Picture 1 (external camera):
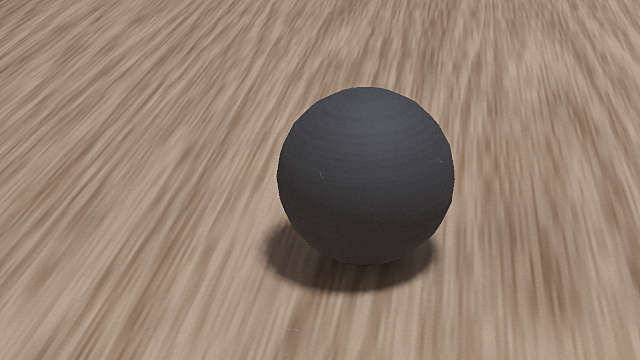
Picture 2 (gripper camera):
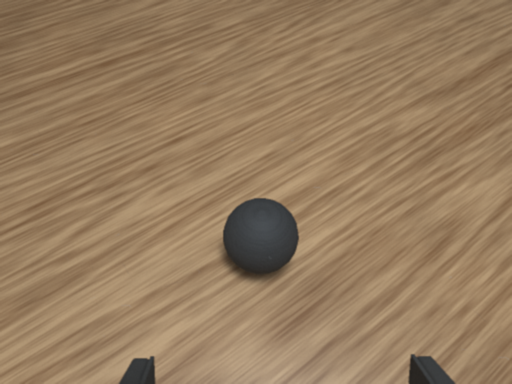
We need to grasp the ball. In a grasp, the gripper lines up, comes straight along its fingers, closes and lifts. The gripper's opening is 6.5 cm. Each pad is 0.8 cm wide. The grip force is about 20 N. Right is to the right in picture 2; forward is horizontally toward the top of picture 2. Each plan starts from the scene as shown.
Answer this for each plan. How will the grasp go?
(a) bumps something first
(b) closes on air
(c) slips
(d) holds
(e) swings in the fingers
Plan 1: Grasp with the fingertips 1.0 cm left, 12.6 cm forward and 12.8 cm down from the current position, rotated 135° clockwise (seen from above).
c
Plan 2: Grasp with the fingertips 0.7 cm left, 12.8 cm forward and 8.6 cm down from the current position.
b
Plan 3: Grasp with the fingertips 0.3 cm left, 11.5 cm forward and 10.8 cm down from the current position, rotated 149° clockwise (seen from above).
d
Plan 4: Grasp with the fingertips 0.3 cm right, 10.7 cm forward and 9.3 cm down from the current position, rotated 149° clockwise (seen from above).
c
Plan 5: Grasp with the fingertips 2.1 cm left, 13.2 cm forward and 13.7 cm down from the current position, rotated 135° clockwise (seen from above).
a
